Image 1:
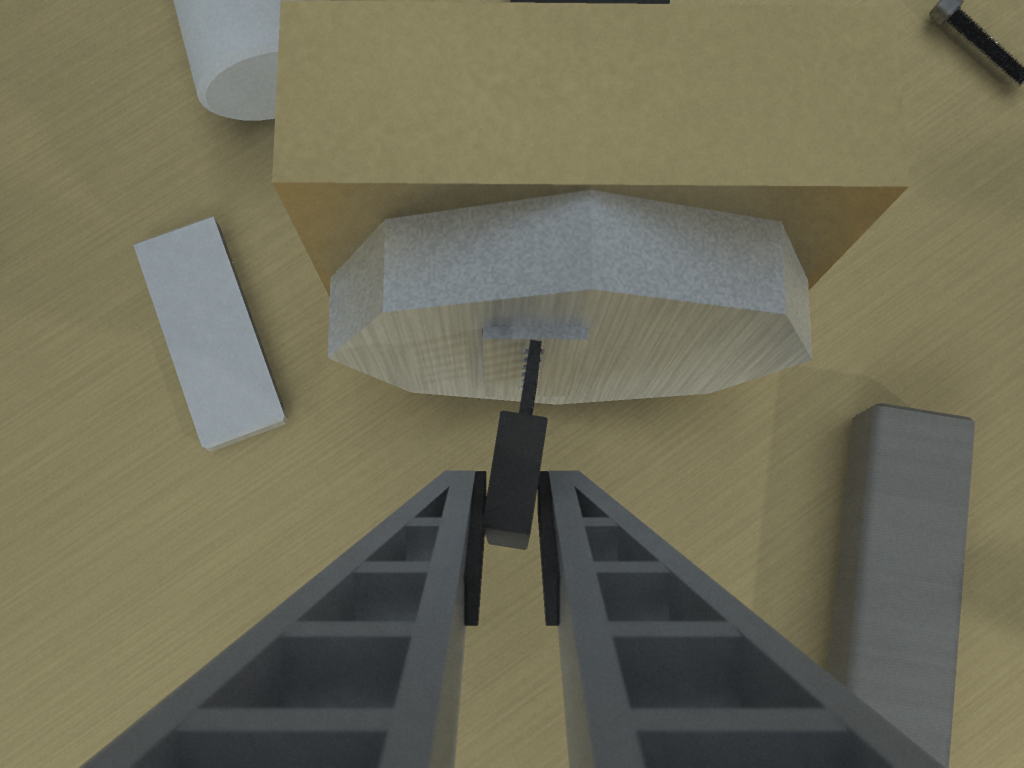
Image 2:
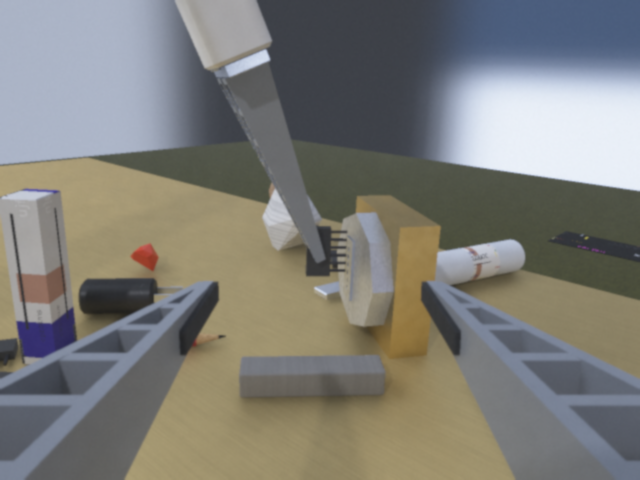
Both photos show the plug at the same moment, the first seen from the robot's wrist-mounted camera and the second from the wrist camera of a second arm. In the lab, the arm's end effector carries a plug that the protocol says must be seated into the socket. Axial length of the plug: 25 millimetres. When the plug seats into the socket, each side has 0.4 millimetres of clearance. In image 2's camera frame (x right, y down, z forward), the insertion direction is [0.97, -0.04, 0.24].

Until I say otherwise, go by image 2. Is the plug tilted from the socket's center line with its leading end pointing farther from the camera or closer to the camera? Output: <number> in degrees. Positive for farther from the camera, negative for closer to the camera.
-8

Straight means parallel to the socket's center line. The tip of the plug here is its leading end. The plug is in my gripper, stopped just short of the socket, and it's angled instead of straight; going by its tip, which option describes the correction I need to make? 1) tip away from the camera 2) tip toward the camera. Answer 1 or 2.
1

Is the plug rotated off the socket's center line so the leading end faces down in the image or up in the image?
down

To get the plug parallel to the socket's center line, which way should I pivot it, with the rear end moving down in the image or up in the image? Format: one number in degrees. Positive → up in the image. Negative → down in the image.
-3

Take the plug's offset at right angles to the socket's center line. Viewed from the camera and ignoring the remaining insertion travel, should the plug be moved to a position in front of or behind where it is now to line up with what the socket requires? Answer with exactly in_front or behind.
behind

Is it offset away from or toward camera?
Toward

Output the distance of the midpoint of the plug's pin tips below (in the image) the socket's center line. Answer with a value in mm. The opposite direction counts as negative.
-11

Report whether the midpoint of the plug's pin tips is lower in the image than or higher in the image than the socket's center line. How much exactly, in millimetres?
higher, 11 mm

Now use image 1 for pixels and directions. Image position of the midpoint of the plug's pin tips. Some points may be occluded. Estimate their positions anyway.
(534, 363)

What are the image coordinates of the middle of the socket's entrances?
(530, 371)

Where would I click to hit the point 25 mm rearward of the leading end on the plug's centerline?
(506, 539)

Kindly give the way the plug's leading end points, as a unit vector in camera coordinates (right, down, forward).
[0.15, -0.97, 0.20]

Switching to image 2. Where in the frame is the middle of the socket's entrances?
(347, 268)

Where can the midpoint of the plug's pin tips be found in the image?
(346, 251)

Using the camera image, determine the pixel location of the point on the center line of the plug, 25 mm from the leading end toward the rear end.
(306, 251)

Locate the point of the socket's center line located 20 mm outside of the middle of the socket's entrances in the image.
(316, 269)

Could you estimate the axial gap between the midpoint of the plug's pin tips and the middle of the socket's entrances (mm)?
1 mm

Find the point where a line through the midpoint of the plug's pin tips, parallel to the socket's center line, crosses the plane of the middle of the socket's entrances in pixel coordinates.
(348, 251)

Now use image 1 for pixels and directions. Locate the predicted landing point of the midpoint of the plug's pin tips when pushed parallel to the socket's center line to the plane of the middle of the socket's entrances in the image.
(534, 353)

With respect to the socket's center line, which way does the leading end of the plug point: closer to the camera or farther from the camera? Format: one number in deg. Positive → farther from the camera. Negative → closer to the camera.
0
